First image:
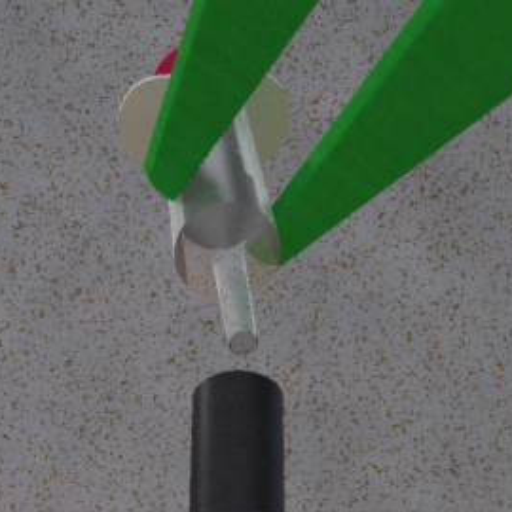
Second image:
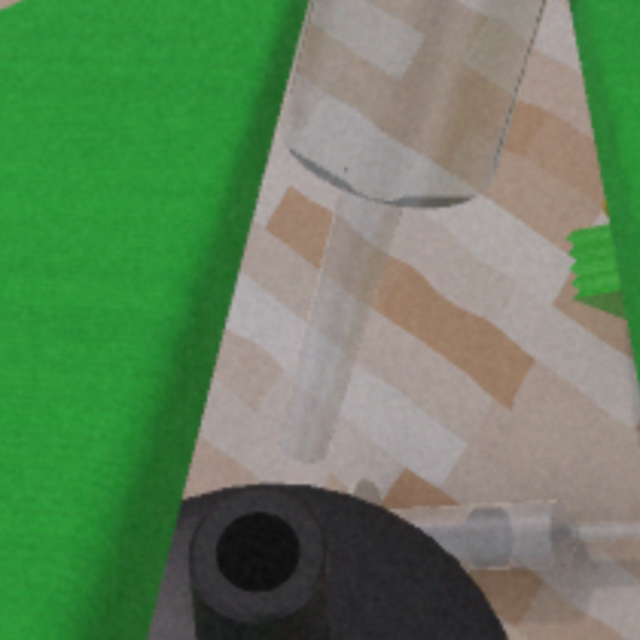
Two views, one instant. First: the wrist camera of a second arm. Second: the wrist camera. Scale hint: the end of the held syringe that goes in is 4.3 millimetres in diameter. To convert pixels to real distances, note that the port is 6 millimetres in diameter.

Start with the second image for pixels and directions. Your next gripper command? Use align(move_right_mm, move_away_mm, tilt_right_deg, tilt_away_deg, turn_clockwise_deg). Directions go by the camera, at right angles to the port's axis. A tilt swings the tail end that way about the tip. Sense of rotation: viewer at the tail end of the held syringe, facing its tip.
align(-3.4, -1.9, -14, -18, 0)
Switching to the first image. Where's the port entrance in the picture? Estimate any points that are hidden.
[237, 396]
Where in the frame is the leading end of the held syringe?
[243, 343]
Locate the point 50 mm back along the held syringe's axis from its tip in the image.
[214, 181]
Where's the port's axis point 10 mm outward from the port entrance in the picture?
[238, 325]
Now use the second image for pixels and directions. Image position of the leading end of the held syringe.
[303, 445]
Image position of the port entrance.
[258, 551]
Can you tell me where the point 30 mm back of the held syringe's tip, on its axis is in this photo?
[407, 70]
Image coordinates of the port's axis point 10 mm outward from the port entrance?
[254, 477]
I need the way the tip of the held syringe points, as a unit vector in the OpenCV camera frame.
[-0.23, 0.90, 0.37]
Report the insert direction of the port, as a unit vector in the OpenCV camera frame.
[-0.01, 0.75, 0.66]
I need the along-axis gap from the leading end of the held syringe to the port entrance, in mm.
10 mm
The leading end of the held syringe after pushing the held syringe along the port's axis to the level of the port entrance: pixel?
[304, 523]
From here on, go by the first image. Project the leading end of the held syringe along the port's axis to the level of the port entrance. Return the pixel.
[242, 416]
